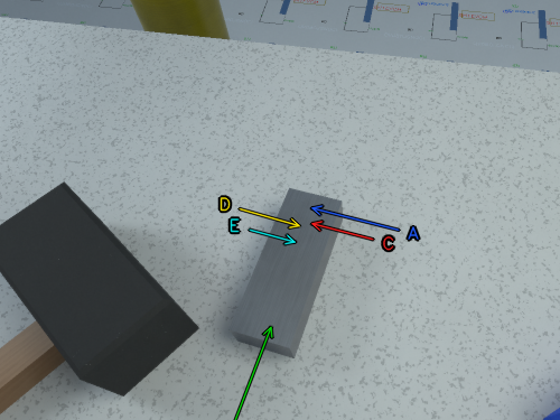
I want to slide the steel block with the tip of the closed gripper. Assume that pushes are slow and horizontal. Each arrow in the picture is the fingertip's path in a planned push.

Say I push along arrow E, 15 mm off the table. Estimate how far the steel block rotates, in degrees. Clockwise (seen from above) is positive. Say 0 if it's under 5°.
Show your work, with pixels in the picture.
The push goes from (249, 229) to (294, 241).
In the picture, it goes mostly right.
The center of mass is at (291, 268).
The push's line passes above the center of mass.
Pushing right, above the center of mass, turns it clockwise.
Answer: 25
